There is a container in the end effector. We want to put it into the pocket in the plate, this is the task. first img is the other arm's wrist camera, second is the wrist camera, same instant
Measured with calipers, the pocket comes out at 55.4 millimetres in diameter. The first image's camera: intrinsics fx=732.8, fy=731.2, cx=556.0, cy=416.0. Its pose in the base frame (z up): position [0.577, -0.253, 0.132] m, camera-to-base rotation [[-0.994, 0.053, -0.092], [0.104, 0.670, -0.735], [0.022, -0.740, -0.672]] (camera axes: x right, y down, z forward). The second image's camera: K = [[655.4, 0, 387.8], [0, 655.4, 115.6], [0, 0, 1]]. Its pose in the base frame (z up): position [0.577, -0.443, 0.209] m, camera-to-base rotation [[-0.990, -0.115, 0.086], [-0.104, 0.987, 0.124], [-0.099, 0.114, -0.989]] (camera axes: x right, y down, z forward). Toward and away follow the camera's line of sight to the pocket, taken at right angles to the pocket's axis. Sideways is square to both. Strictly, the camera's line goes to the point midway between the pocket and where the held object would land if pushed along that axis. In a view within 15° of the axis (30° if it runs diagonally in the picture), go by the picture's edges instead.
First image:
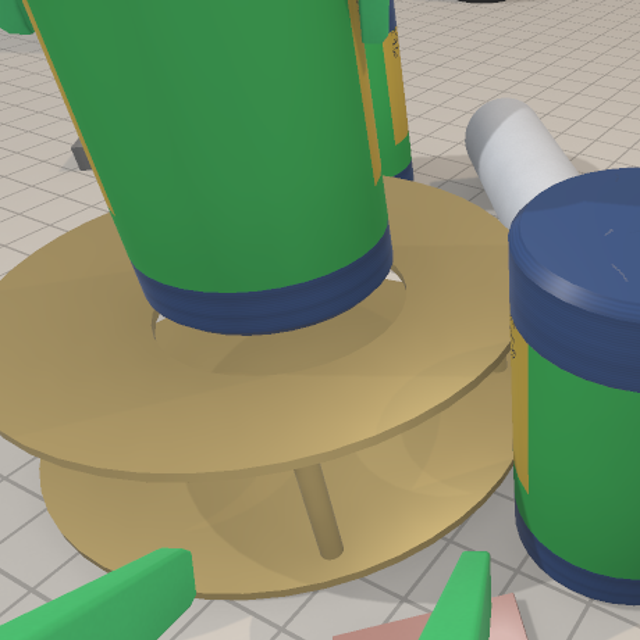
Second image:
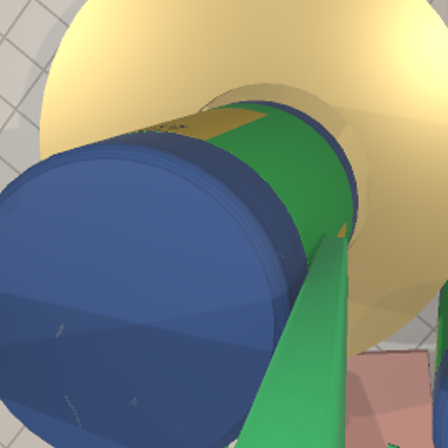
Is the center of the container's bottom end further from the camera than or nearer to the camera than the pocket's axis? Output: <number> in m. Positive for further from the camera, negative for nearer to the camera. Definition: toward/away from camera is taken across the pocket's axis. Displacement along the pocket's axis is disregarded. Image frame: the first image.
-0.0016
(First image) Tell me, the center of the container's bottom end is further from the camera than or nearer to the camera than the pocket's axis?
Nearer
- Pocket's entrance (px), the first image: (283, 299)
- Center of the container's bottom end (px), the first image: (274, 271)
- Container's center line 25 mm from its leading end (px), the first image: (245, 160)
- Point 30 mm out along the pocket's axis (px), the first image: (249, 172)
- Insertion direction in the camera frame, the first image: [-0.02, 0.74, 0.67]
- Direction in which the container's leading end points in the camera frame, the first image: [-0.03, 0.74, 0.67]
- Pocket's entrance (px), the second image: (269, 185)
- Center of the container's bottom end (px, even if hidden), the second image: (261, 198)
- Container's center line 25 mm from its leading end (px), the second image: (228, 225)
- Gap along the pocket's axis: 0.0082 m
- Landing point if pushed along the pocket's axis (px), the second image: (270, 191)
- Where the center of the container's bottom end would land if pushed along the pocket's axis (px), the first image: (283, 303)
